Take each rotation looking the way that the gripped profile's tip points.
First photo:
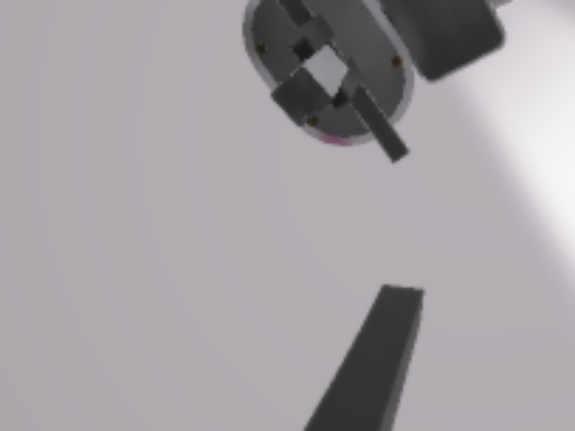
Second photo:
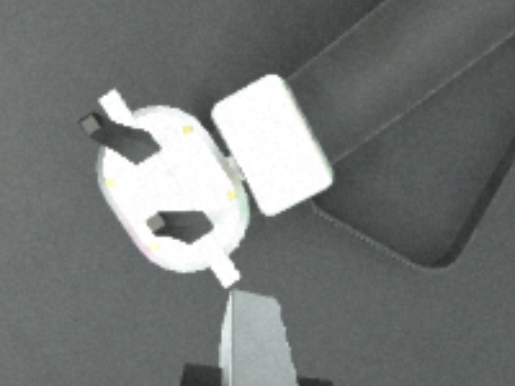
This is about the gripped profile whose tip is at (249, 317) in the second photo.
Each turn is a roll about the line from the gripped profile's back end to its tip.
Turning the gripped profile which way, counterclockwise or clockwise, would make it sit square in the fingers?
Counterclockwise
